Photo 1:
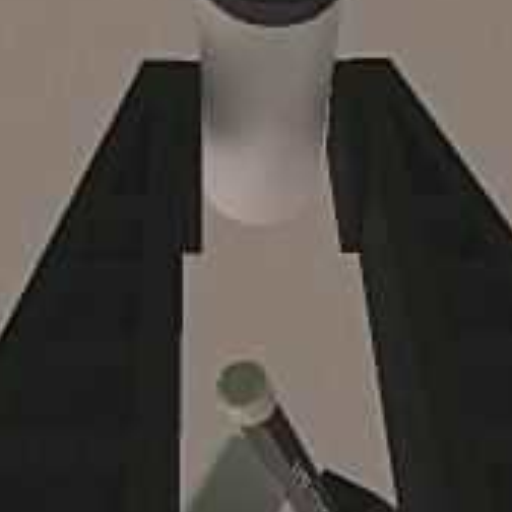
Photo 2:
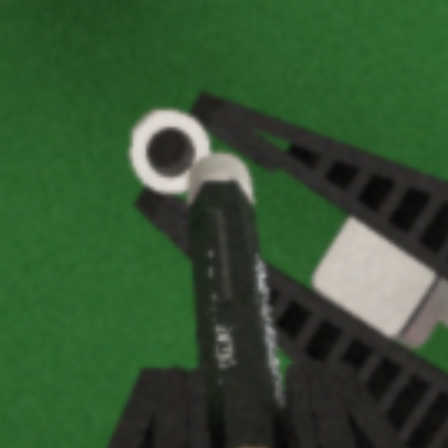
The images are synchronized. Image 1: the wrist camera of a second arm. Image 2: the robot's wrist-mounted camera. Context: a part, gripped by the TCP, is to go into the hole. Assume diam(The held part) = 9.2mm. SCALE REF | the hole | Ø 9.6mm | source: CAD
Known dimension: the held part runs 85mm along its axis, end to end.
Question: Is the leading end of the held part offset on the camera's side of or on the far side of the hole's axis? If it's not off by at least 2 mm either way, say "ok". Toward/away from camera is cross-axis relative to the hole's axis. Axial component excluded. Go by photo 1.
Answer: Camera's side
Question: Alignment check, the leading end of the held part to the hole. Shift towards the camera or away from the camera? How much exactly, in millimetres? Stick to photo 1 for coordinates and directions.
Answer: Away, 4.7 mm
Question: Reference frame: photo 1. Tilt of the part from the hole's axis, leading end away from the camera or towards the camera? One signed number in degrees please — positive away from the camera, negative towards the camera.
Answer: 9.3
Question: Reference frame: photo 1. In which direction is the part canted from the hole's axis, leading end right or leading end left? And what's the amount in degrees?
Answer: Left, 19.6°
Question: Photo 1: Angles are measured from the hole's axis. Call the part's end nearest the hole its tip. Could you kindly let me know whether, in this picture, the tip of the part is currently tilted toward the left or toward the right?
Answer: The tip is tilted toward the left.
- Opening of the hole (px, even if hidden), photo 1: (258, 174)
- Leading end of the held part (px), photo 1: (239, 380)
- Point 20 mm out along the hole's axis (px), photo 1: (253, 246)
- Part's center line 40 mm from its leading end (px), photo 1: (301, 485)
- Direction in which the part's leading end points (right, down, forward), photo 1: [-0.32, -0.68, -0.66]
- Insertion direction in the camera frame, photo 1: [0.00, -0.58, -0.81]
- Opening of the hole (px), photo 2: (170, 152)
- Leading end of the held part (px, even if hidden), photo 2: (218, 179)
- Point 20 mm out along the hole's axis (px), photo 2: (174, 157)
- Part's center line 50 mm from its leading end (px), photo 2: (239, 374)
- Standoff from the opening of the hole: 60.9 mm
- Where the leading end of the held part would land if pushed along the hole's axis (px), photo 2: (194, 159)
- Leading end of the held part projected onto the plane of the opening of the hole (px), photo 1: (249, 204)
